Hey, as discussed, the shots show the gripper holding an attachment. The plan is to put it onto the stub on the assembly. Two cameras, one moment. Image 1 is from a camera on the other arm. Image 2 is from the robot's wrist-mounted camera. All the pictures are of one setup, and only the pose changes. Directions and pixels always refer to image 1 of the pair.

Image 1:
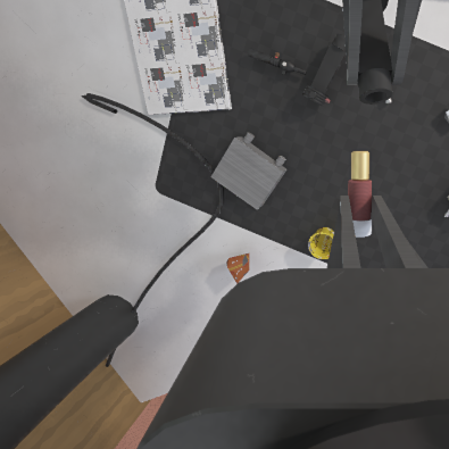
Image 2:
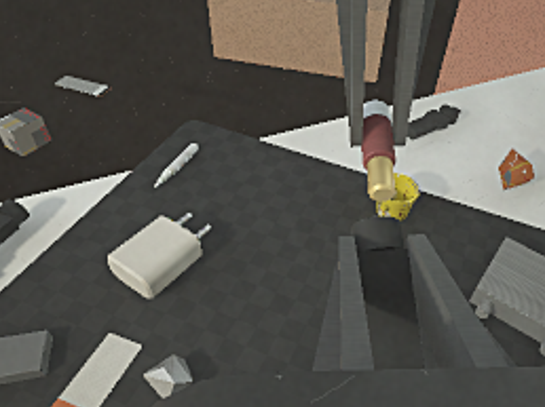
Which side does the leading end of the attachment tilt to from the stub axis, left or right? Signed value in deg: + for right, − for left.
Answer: +6.5
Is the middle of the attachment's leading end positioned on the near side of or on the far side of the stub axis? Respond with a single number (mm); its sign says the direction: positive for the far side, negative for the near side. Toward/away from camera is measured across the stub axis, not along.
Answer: -16.8
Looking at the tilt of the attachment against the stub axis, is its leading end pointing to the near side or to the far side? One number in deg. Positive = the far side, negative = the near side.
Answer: -13.5

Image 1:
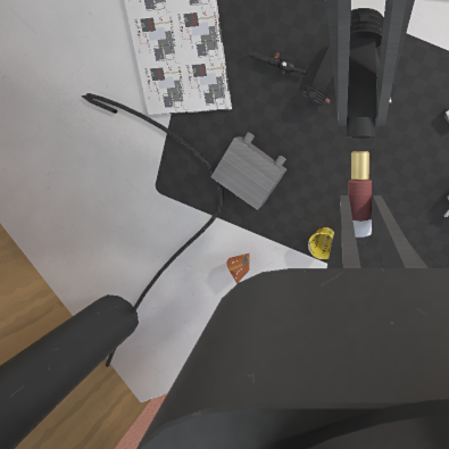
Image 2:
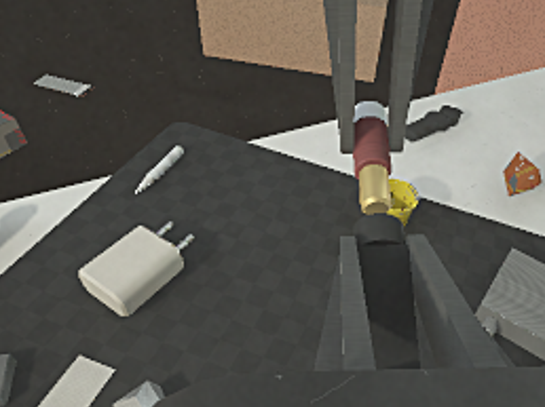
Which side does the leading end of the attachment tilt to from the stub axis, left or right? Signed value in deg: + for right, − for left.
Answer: 0.0
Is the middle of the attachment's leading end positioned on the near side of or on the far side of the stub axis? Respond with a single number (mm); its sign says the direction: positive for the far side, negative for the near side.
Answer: 0.0
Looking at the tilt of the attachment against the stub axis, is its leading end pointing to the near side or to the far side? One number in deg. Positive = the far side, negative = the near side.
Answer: 0.0

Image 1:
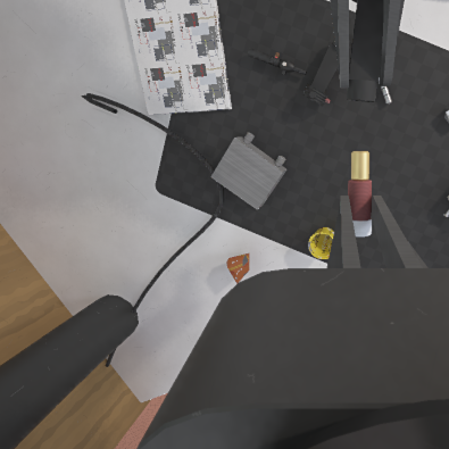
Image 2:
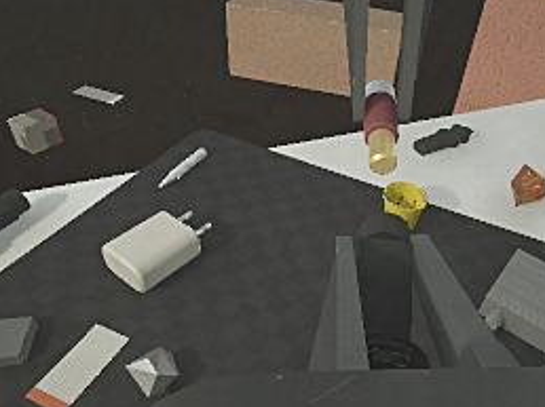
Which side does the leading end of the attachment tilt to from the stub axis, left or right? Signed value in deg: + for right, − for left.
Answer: -5.5
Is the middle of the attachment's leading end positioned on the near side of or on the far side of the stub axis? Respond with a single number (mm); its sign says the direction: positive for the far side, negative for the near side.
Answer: +3.9
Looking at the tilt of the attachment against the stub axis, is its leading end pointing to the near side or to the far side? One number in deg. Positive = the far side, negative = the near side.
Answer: +9.1

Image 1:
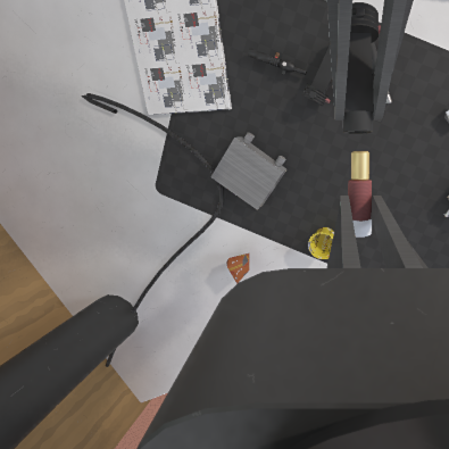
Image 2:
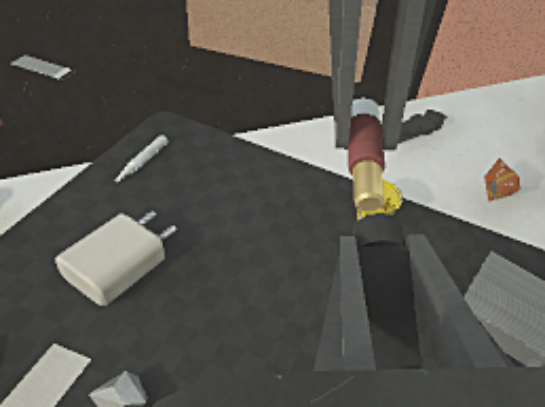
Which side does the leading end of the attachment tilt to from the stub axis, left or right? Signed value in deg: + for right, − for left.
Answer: +1.1
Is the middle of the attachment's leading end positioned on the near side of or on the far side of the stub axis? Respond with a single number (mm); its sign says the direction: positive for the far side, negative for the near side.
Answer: -1.5
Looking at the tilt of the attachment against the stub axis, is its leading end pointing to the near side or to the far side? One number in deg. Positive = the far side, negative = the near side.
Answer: -1.7
